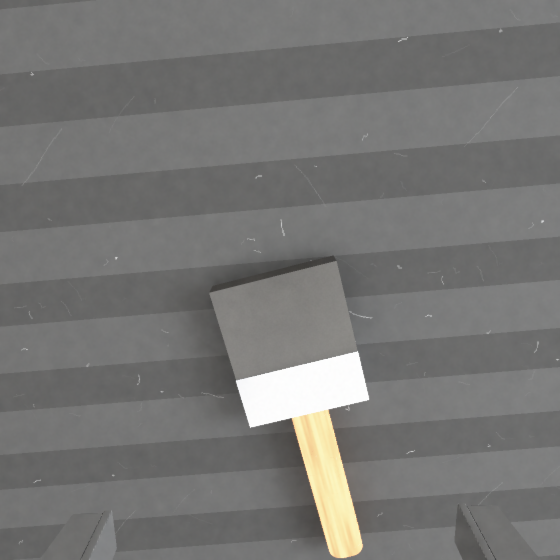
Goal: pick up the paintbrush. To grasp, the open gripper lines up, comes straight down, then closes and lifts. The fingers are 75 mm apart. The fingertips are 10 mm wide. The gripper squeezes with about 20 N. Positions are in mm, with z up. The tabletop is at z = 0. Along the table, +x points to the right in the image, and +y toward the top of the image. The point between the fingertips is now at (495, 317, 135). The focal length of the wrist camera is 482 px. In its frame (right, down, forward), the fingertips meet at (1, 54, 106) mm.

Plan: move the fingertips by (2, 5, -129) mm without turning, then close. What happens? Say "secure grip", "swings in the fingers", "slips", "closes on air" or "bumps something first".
secure grip
